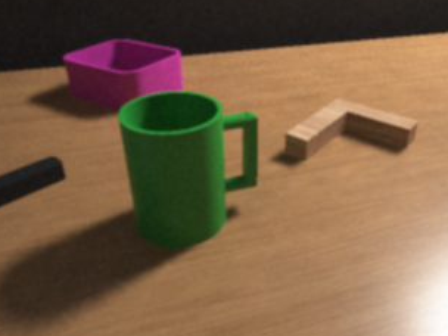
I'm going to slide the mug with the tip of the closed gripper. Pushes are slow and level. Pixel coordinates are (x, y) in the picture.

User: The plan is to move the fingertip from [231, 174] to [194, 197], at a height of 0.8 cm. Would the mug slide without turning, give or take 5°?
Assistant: No.
